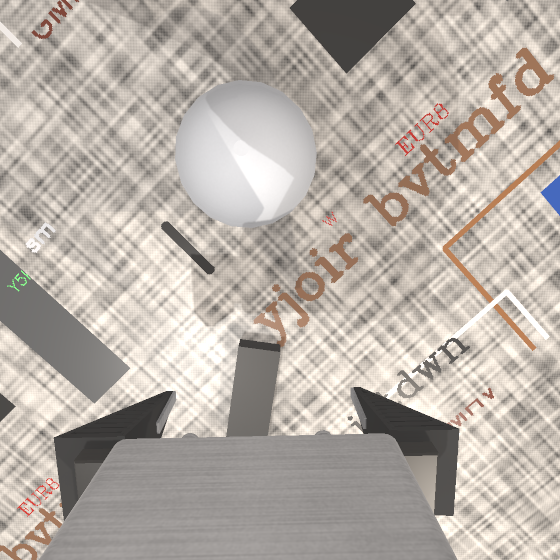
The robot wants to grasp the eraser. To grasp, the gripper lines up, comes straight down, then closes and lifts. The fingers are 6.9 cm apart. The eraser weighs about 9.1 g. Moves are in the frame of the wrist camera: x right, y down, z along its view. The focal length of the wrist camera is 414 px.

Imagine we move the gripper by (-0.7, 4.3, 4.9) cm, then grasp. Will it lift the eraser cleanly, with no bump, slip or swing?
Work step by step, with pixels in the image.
Open fingertips: (186, 452) and (321, 449)
Their height above the table: 0.5 cm
Way in: clear.
Between the pads: nothing. They close 0.3 cm to the side of it.
Answer: No
